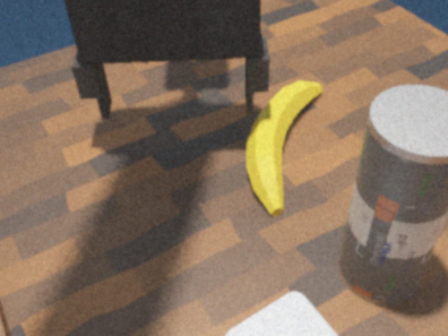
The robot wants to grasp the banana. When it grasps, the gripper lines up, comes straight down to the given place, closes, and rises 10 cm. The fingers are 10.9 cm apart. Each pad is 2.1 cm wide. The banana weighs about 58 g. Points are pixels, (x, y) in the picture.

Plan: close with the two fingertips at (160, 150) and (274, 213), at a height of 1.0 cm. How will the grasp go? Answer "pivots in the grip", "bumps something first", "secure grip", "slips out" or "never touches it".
slips out
